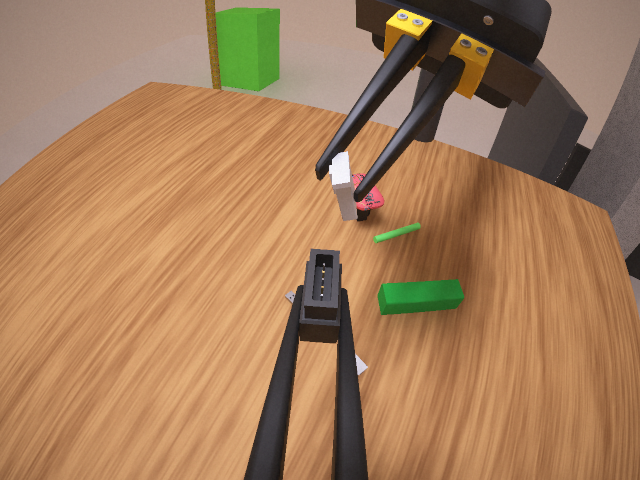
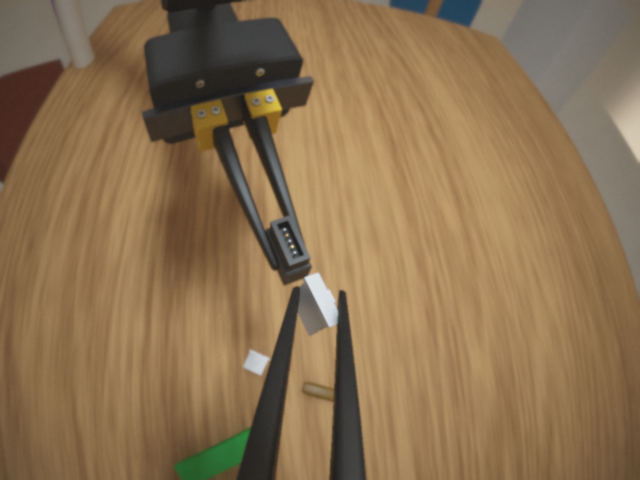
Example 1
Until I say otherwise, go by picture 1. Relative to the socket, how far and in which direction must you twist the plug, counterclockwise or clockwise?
Twist it 2° clockwise.
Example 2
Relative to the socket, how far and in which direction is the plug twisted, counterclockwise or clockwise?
It's twisted 2° counterclockwise.
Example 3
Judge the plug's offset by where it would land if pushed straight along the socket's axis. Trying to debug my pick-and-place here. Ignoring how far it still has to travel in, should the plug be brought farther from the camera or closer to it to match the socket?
Closer
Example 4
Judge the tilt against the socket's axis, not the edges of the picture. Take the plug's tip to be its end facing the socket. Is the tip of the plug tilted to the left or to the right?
The tip is tilted to the right.
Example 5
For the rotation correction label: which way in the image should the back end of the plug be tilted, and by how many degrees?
Right, 15°
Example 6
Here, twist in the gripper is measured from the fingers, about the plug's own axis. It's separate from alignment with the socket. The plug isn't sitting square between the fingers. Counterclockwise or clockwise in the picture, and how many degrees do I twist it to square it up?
Clockwise, 34°
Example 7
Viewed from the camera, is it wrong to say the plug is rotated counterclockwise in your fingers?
No
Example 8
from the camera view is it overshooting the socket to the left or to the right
to the right
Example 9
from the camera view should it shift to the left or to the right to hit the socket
to the left
